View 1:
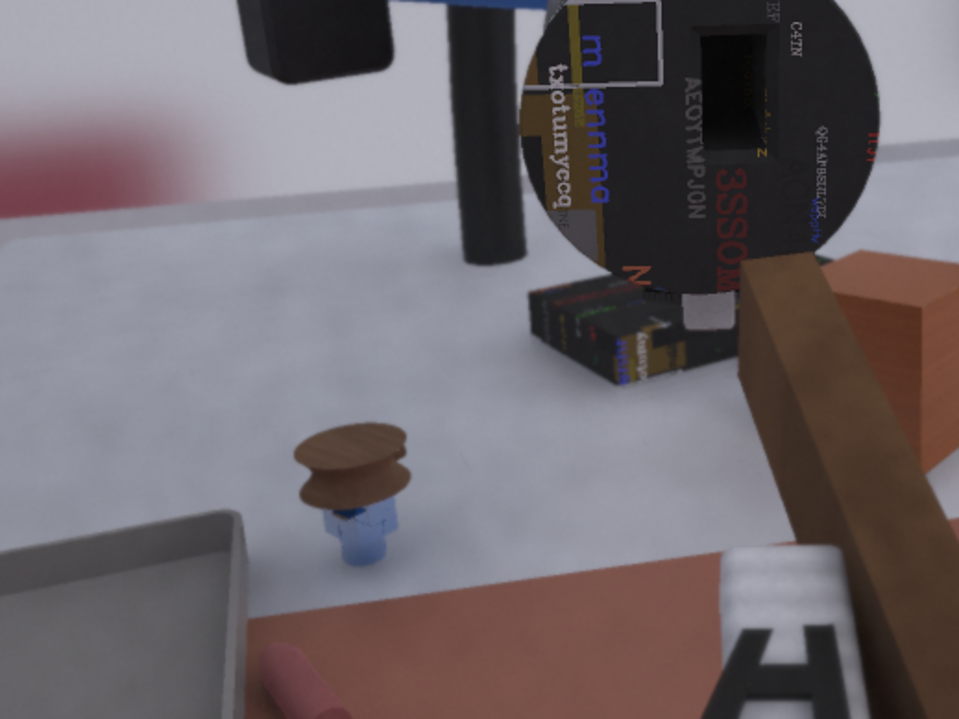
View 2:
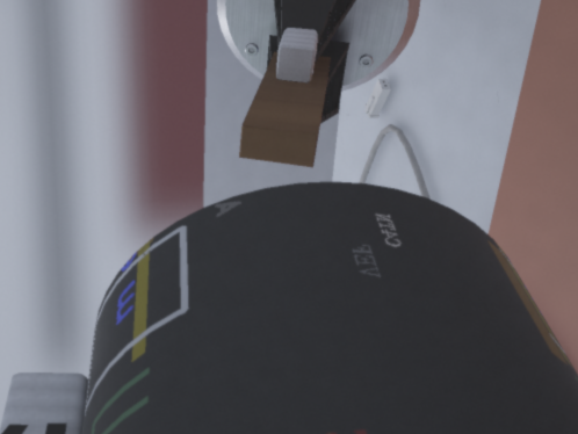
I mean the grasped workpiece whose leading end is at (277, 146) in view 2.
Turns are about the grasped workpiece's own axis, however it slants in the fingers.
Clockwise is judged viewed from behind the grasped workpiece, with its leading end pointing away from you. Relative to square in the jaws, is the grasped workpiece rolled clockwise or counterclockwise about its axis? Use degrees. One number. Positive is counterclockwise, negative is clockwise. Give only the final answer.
0
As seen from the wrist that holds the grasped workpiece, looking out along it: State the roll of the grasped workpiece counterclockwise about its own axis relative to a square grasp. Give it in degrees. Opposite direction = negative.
0
